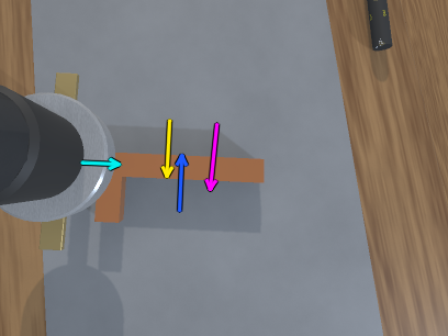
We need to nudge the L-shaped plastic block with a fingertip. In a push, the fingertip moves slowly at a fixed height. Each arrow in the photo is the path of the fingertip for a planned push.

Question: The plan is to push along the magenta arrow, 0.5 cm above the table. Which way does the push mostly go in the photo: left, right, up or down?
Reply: down

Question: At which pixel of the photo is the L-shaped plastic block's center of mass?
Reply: (166, 174)

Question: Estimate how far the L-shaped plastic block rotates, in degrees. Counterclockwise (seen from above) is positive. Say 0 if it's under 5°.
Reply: -29
